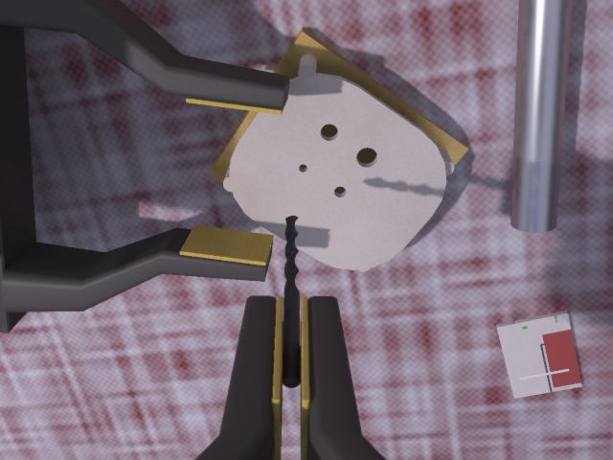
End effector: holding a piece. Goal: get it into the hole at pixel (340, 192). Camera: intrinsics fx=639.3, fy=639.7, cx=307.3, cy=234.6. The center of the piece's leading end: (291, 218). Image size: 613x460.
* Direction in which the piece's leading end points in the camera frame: [-0.02, -0.50, 0.87]
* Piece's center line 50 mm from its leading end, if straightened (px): (279, 340)
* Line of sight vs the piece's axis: 28°

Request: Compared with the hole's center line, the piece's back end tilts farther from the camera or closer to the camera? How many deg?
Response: Farther, 1°

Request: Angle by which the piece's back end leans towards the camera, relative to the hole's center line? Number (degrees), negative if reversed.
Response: -1

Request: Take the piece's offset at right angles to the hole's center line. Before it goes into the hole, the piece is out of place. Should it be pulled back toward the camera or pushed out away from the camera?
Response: Pushed out

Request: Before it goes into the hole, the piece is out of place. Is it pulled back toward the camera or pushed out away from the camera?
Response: Pulled back

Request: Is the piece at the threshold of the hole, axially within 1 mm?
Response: No
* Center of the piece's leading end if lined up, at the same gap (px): (342, 241)
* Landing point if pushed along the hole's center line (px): (296, 171)
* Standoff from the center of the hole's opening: 31 mm
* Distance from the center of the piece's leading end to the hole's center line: 15 mm
